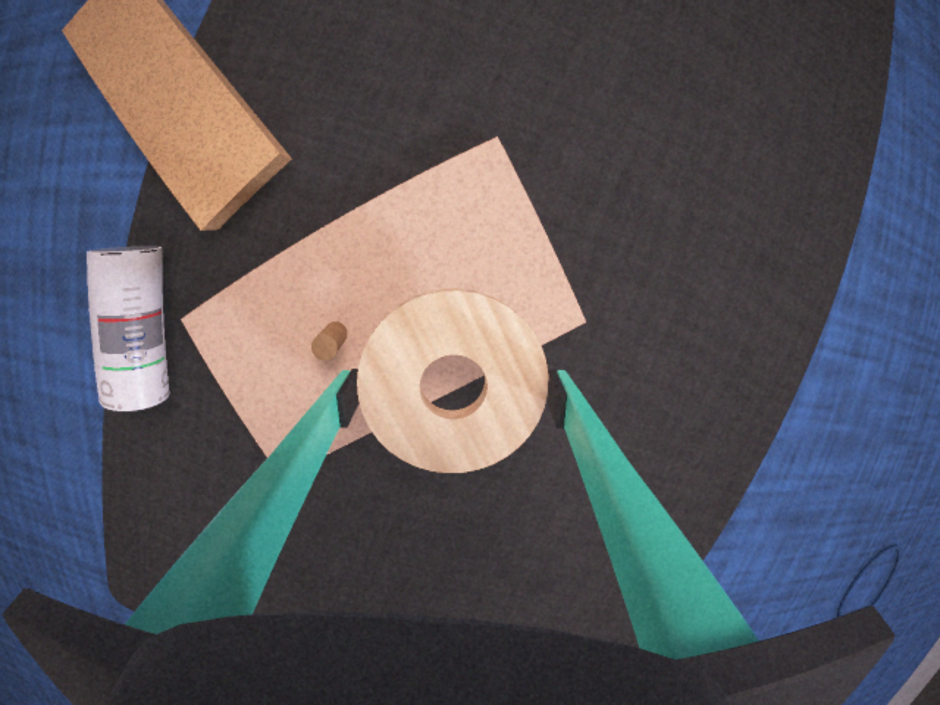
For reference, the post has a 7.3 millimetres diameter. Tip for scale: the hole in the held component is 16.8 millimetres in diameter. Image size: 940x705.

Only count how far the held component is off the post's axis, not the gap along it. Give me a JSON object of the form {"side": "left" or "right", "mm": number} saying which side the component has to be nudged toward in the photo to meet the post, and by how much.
{"side": "left", "mm": 34.9}
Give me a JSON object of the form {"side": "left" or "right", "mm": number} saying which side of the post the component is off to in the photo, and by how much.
{"side": "right", "mm": 34.9}
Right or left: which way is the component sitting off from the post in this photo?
right
